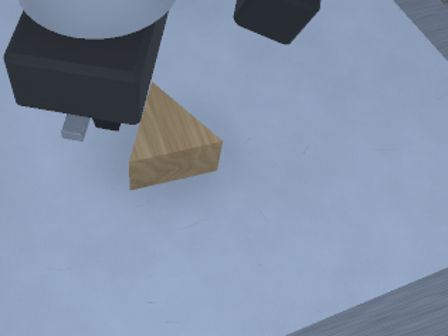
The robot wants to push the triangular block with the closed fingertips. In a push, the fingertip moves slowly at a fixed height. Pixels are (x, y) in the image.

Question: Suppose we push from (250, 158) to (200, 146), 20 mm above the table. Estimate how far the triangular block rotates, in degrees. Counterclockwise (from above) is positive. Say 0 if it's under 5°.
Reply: 0
